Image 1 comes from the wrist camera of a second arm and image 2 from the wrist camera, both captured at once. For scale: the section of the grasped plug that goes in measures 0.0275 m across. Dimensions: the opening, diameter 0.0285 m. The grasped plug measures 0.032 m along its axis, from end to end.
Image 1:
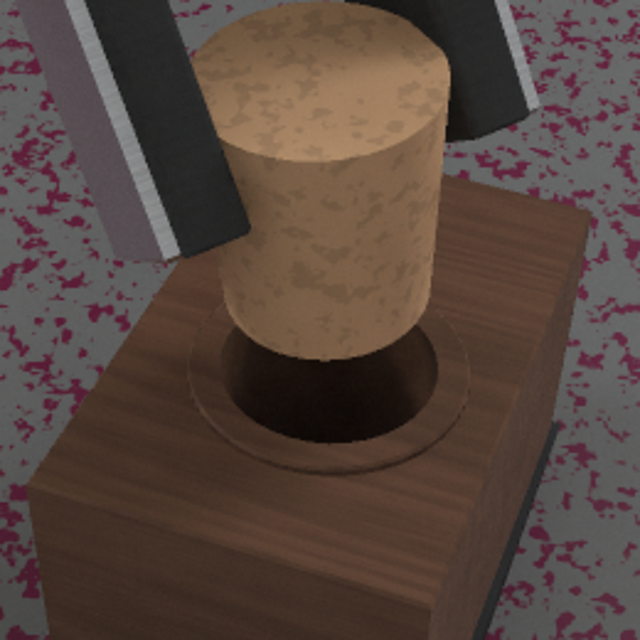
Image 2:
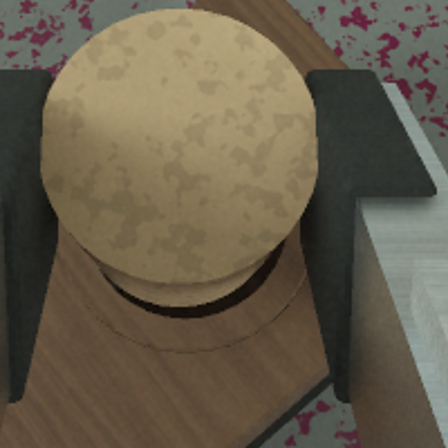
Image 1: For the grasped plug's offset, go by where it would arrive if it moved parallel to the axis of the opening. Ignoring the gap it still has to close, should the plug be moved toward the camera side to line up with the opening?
Yes
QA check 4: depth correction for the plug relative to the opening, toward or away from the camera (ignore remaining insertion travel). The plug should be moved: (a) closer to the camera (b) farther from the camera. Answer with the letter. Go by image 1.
a
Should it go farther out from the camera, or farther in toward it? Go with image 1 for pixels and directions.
Farther in toward the camera, 1 mm.
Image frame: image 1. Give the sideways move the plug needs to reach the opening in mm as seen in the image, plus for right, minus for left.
+1 mm
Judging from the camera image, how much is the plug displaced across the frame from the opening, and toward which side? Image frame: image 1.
1 mm toward the left
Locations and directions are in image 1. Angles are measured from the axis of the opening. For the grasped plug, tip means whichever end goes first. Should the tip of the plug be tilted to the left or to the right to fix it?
The tip should be tilted to the left.
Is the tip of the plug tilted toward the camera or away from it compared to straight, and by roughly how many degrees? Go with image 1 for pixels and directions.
Away from the camera, 2°
